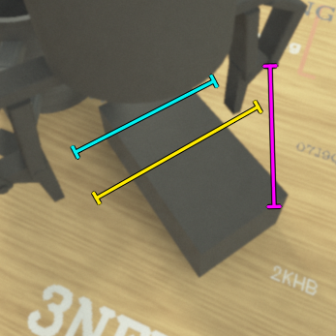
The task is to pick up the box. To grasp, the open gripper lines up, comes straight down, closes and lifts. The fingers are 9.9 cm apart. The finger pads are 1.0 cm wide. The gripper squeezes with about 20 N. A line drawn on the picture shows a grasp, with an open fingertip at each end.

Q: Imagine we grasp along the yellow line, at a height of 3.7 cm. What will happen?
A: The fingers miss it, and close on air.
